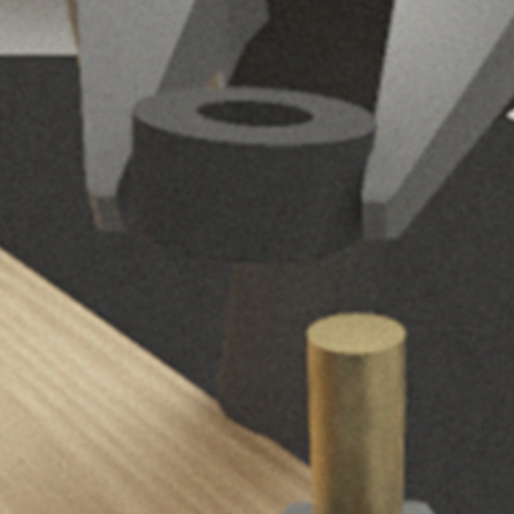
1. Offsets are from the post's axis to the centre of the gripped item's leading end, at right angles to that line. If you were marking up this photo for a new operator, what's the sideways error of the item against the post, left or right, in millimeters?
Left, 8.7 mm
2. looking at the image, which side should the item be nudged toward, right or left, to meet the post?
right
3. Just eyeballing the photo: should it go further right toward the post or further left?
It should go further right.
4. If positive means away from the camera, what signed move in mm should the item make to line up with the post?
-1.4 mm
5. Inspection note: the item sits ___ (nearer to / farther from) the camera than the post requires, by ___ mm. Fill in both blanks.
Farther from, 1.4 mm
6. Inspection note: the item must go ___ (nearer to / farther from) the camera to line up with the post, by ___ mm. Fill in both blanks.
Nearer to, 1.4 mm
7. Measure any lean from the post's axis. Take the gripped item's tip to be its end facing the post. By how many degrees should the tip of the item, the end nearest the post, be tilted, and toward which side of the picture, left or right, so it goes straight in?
5° to the right
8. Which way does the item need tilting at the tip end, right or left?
Right
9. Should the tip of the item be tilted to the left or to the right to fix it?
The tip should be tilted to the right.
